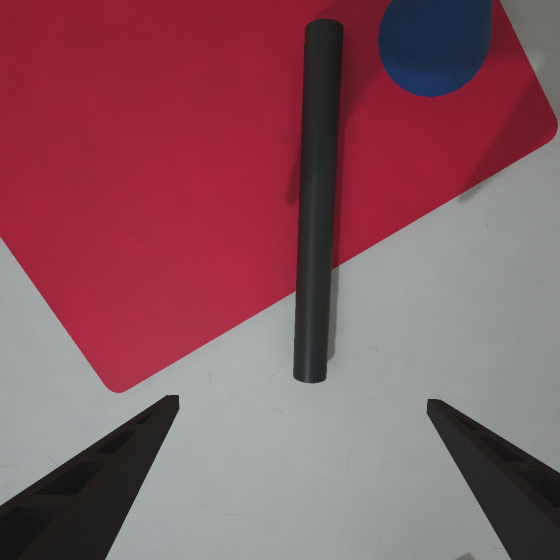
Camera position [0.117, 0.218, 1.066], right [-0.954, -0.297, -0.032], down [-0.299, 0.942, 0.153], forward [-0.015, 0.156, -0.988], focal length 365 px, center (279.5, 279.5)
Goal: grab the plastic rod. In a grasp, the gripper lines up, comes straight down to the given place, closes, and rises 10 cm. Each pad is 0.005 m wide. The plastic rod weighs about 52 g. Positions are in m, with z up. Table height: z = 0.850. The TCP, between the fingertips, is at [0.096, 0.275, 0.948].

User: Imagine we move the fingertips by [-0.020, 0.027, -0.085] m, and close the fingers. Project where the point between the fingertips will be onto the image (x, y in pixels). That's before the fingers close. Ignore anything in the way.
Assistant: [316, 384]

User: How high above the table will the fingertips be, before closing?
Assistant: 0.014 m

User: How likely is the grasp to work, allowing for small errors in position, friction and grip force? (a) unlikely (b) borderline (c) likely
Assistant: b

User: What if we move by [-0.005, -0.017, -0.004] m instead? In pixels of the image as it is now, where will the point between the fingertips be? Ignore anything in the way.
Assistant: [330, 360]

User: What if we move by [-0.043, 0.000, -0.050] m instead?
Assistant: [384, 379]

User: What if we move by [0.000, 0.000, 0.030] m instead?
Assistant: [304, 460]

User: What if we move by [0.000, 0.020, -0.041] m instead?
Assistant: [286, 399]
